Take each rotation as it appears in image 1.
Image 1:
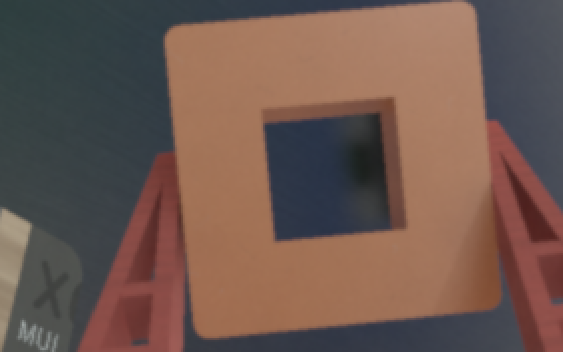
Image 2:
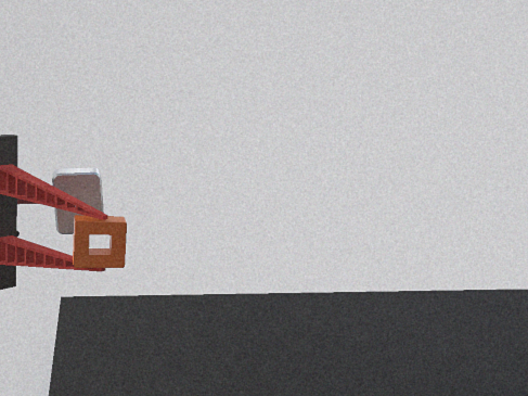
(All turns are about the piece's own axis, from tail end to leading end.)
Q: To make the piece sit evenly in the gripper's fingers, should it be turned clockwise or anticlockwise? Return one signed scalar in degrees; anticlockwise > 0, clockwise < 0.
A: 0
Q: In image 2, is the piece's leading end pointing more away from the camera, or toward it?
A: toward
